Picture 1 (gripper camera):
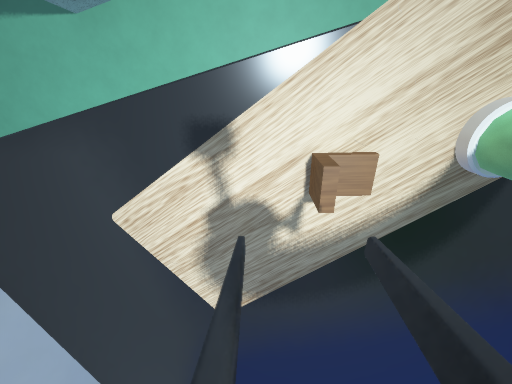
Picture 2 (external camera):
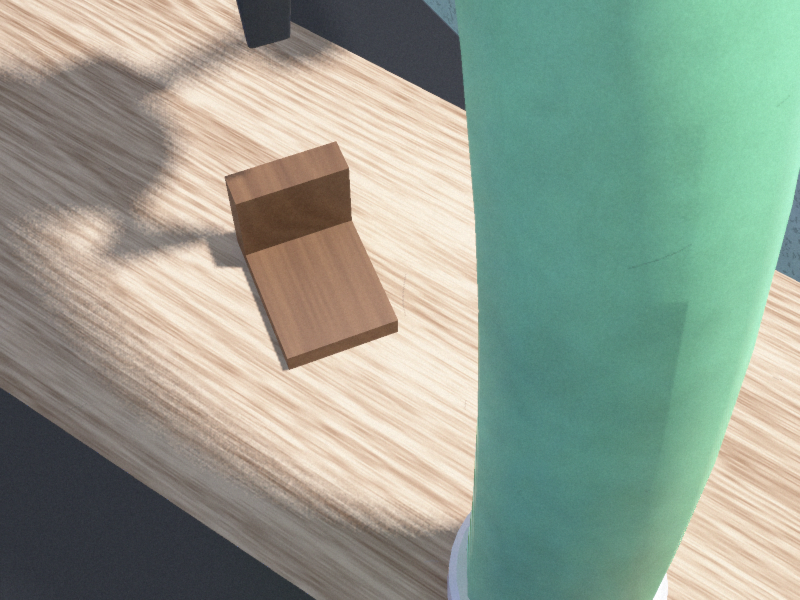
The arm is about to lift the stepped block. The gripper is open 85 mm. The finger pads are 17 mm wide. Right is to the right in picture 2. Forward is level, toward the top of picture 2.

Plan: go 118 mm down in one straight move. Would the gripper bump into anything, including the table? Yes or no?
Yes
